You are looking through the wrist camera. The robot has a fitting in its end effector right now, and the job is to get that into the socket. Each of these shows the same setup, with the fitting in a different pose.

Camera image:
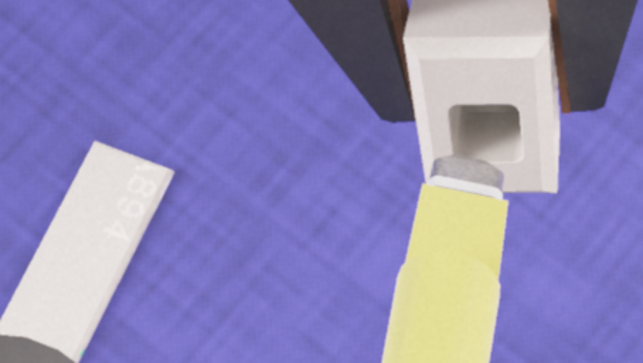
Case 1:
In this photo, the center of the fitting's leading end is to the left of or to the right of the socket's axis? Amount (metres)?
Left, 0.002 m

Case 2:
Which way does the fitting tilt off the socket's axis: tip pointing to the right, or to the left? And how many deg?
Right, 1.3°

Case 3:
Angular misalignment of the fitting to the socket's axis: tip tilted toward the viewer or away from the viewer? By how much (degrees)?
Away, 2.1°

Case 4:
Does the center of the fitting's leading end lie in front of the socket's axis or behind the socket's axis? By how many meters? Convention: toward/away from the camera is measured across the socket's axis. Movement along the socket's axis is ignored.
In front, 0.001 m

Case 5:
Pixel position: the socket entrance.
(486,134)

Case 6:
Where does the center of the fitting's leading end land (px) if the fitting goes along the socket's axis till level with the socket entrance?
(473,128)

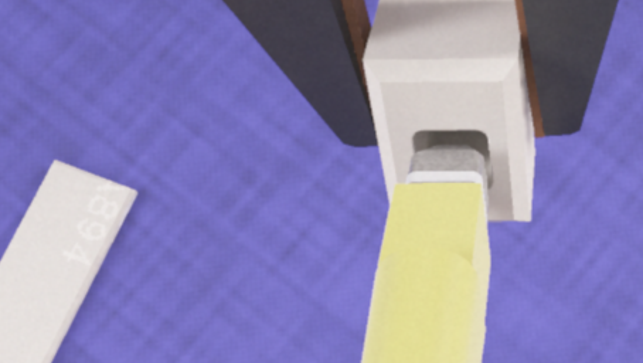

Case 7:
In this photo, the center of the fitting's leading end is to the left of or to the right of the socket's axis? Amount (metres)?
0.000 m

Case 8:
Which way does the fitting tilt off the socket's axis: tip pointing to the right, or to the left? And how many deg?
0.0°

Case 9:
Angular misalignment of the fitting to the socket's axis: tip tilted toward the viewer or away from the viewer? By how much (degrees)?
0.0°

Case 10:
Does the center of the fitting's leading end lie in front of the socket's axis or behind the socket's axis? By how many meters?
0.000 m

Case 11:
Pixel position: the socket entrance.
(453,161)

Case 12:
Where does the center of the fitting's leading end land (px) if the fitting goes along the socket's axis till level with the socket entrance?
(453,161)

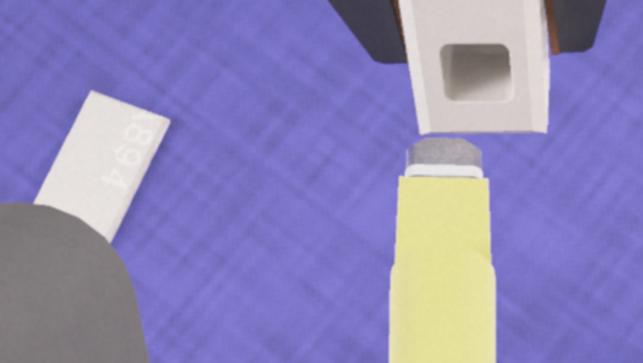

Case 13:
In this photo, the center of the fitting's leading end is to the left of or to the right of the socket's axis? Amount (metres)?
Left, 0.003 m

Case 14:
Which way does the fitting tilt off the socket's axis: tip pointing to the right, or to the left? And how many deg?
Left, 4.7°

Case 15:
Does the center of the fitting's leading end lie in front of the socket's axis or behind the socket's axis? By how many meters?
0.000 m

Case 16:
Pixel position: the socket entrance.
(477,73)

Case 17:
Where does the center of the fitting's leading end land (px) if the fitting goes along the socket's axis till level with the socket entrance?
(456,68)

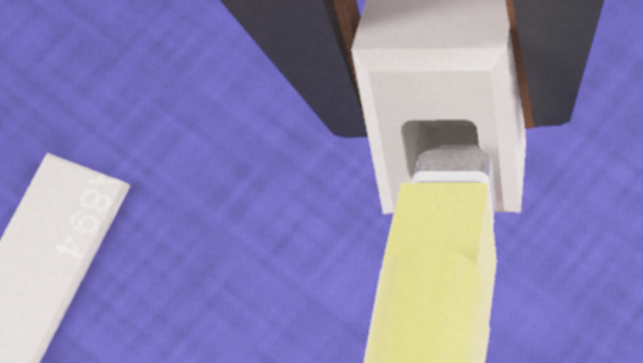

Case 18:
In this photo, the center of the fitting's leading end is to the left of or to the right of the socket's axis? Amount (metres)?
Right, 0.002 m

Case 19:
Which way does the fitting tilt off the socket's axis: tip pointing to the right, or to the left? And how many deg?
Right, 1.1°

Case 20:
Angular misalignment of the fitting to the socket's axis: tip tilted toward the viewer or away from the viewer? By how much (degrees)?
Toward, 0.3°

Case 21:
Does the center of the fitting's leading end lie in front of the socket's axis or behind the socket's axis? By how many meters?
0.000 m

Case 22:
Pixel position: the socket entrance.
(442,151)

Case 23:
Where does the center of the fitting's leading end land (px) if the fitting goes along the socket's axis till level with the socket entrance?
(461,157)

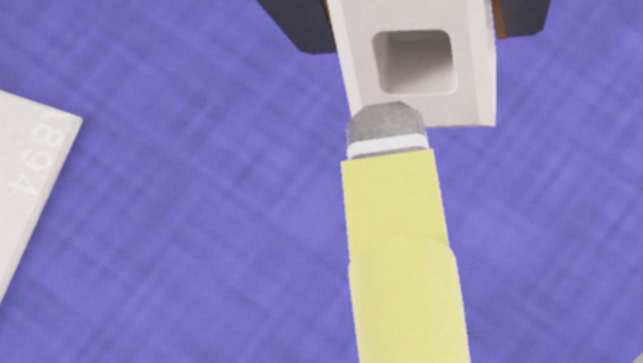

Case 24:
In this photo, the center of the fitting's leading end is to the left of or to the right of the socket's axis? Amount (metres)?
Left, 0.003 m

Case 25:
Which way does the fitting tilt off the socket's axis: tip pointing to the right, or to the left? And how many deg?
Left, 9.3°

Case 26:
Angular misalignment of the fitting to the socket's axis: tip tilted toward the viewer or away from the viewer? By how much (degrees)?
Toward, 5.3°

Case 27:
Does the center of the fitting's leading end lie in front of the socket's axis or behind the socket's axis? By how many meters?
Behind, 0.003 m

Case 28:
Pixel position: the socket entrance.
(415,63)

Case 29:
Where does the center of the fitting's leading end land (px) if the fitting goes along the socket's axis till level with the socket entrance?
(389,80)

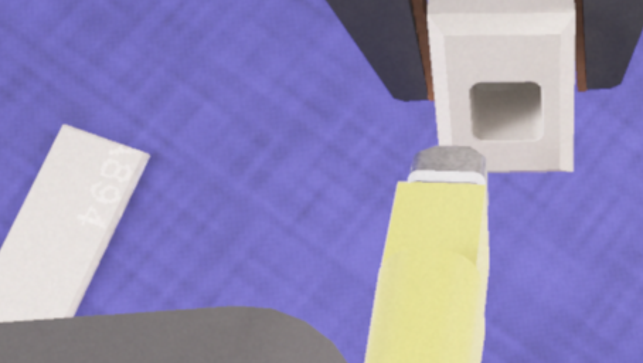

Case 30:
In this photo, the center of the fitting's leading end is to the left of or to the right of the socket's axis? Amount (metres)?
Left, 0.006 m

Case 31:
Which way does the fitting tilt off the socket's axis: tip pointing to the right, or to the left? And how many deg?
Right, 3.9°

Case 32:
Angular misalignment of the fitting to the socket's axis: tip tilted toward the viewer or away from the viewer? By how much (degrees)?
Away, 0.5°

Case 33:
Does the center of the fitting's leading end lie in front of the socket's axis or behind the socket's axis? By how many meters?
Behind, 0.001 m

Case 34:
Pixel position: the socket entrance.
(507,112)

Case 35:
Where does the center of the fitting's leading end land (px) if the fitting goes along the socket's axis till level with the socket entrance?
(455,115)

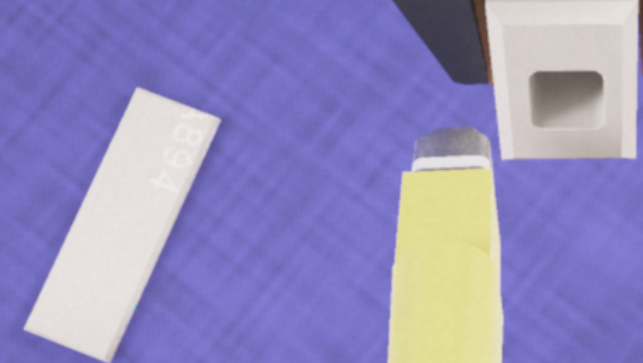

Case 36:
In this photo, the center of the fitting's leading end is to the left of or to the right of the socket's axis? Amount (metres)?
Left, 0.013 m

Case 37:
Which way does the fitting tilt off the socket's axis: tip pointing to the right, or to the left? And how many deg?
Left, 2.9°

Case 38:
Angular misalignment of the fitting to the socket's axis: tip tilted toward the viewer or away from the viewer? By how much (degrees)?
Away, 1.5°

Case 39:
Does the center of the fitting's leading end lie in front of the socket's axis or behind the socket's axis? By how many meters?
Behind, 0.002 m

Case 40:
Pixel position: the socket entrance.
(567,101)

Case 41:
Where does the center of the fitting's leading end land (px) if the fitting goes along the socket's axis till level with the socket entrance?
(461,102)

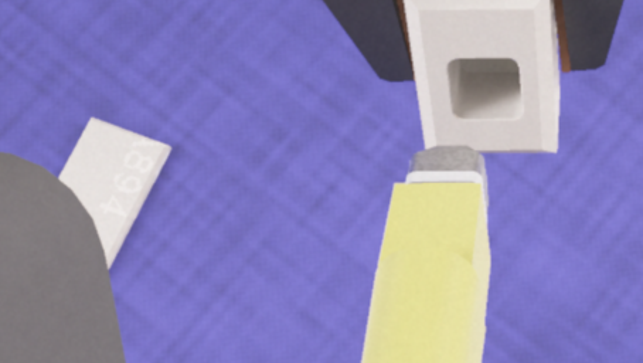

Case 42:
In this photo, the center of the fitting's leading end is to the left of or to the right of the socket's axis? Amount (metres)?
Left, 0.003 m

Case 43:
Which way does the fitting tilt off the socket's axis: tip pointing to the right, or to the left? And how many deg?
Left, 0.2°

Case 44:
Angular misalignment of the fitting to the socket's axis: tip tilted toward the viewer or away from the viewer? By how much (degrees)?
Toward, 1.2°

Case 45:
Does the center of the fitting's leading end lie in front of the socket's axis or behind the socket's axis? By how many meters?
Behind, 0.003 m

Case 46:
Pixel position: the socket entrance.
(485,89)

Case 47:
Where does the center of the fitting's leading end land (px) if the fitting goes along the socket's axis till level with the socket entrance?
(461,105)
